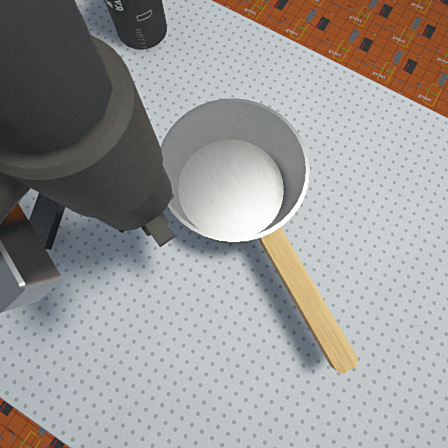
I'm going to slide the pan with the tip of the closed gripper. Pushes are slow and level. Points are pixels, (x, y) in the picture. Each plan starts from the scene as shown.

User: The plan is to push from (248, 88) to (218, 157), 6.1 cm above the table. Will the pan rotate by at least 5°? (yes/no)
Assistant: yes

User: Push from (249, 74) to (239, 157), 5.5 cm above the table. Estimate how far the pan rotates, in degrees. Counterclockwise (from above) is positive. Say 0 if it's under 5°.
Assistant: 0
